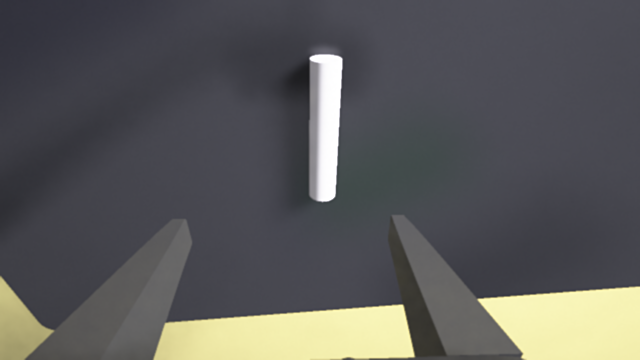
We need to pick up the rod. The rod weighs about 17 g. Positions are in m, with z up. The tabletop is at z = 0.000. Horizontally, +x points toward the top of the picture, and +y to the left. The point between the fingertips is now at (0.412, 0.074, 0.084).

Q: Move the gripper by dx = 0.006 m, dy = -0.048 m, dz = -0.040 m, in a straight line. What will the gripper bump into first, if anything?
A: Nothing

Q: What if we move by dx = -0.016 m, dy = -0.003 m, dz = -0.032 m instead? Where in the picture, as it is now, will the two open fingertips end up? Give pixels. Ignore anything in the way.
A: (218, 213) and (379, 210)

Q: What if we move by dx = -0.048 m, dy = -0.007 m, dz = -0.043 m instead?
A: (238, 244) and (379, 241)

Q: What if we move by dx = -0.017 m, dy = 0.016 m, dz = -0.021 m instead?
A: (175, 230) and (345, 226)

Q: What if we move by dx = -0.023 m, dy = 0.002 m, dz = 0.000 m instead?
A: (194, 270) and (379, 266)

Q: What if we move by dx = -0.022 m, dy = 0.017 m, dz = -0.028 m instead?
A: (180, 228) and (342, 225)

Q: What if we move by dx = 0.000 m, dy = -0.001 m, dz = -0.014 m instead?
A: (200, 210) and (386, 207)

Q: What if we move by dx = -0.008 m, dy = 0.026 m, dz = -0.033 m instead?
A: (158, 200) and (323, 198)
